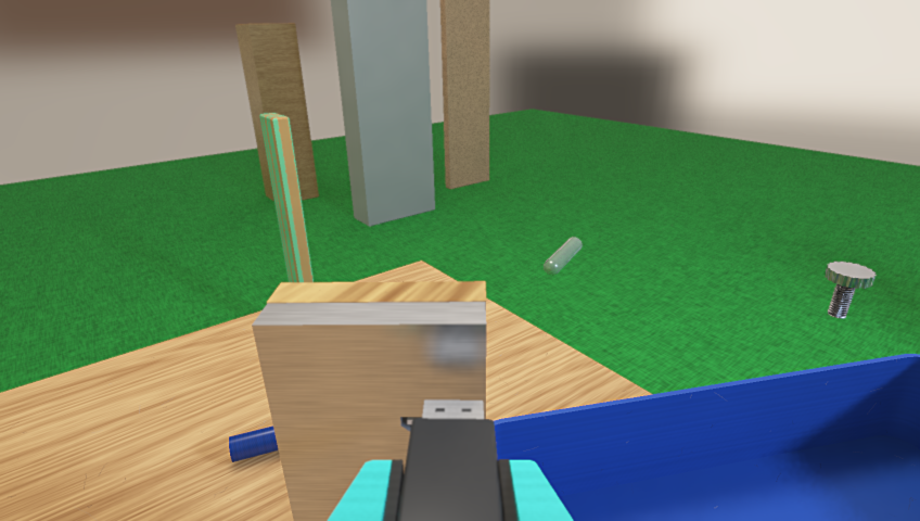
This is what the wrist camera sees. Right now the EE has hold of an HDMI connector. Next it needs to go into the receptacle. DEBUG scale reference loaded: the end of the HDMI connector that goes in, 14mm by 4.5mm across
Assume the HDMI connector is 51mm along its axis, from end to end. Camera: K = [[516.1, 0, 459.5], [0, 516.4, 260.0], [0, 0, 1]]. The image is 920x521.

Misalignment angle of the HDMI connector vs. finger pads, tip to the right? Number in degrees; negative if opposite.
1
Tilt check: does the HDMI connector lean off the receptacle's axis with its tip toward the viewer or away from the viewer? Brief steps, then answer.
Tip at (453, 407)
30 mm back along its center line: (450, 502)
If it were straight, that would be at (448, 514)
The difference has a component of 11.3 px toward the viewer
At about 3.8 px/mm, that's 11.3 / 3.8 = 3.0 mm
Its tail end leans asin(3.0 / 30) = 6° that way, so its tip points away from the viewer
Final answer: away
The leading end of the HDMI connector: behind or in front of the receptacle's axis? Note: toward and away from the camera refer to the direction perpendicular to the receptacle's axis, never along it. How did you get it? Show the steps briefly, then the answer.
Tip at (453, 407), receptacle at (427, 424)
Gap along the axis ≈ 9.0 mm
Pushed straight in, it lands at (454, 384)
Its miss has a component of 42.1 px toward the viewer
Scale that way ≈ 3.03 px/mm
Offset = 42.1 / 3.03 = 13.9 mm
Final answer: in front
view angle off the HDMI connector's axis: 35 degrees
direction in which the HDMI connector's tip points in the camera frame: [0.01, -0.32, 0.95]
